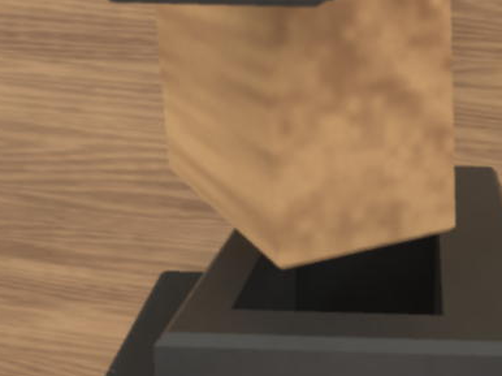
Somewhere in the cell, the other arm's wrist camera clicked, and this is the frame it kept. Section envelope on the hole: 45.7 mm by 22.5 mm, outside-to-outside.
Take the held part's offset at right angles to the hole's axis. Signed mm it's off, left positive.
8 mm
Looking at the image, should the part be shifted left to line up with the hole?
No
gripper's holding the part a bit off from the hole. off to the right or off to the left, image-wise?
to the left
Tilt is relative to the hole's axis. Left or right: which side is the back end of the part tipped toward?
Left
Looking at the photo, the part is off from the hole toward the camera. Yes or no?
Yes
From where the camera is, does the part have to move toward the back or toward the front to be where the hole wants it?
back
